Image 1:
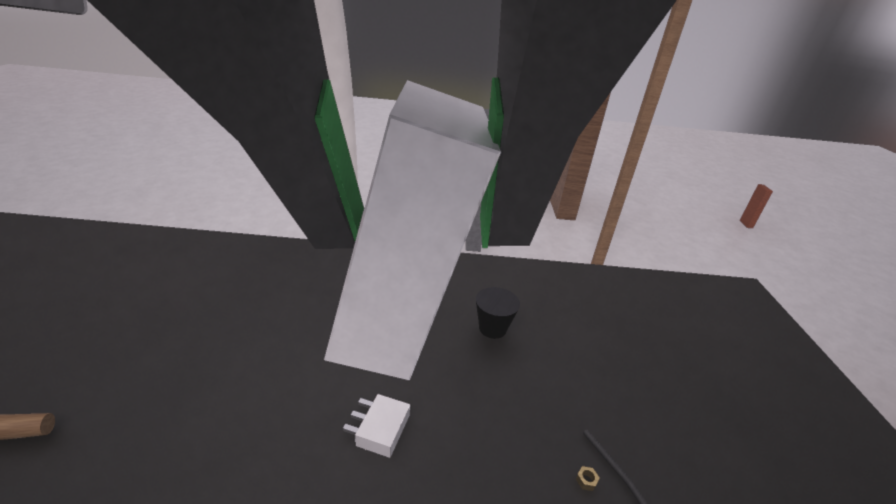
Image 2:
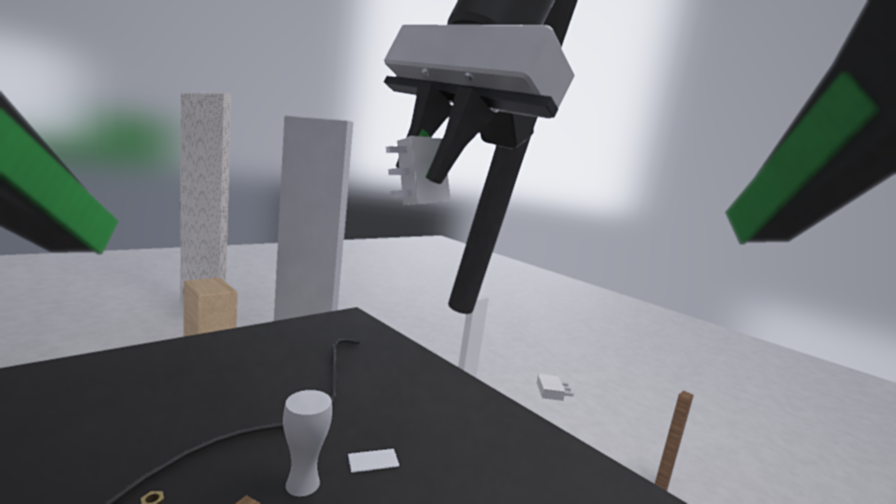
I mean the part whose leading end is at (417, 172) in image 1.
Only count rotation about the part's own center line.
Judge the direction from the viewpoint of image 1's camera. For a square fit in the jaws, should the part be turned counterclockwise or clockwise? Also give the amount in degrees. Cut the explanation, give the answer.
Counterclockwise, 19°
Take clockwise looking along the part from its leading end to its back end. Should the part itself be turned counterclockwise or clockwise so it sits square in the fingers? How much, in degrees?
Clockwise, 19°
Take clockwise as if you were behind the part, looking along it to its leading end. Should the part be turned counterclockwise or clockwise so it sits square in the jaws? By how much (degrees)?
Counterclockwise, 19°
